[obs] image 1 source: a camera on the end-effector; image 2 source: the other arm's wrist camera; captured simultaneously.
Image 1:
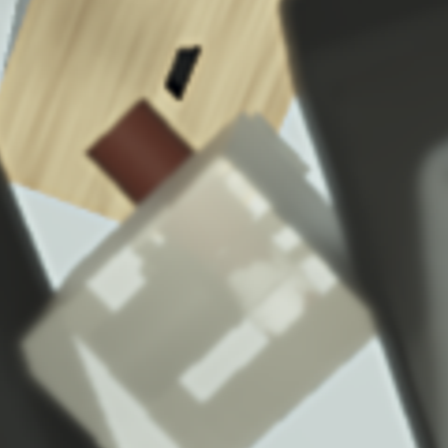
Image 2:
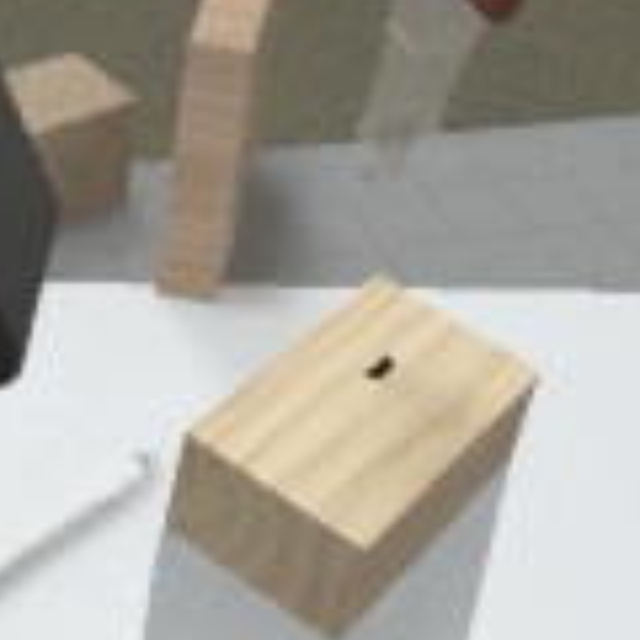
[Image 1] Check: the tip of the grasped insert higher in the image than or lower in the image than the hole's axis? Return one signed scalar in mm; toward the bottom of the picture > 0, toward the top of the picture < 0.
+1.2

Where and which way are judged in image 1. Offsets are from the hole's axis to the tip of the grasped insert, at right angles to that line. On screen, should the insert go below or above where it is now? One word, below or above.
above

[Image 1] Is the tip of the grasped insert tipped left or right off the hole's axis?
right

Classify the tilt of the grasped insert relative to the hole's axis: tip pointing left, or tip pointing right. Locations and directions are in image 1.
right

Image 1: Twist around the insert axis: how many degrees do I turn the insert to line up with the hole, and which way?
25°, counterclockwise

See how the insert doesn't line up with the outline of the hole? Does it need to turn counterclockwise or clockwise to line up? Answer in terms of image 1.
counterclockwise

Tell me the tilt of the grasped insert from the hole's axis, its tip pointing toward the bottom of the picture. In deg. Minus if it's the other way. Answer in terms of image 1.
+9

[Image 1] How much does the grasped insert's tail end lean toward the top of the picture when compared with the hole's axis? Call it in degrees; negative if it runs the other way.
+9
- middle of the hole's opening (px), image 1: (181, 70)
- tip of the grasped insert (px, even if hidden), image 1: (249, 164)
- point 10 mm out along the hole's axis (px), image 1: (177, 95)
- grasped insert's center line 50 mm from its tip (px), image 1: (216, 276)
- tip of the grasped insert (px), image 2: (382, 179)
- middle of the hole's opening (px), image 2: (381, 368)
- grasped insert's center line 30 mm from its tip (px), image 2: (439, 6)
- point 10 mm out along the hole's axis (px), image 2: (398, 312)
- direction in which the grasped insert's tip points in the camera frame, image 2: [-0.21, 0.78, 0.59]
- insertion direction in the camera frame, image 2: [-0.21, 0.86, 0.46]
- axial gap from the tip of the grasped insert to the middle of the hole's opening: 29.0 mm
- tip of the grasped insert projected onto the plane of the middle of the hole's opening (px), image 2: (335, 348)
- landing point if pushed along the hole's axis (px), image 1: (249, 82)

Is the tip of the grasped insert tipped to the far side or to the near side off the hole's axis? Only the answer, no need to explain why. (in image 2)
far side
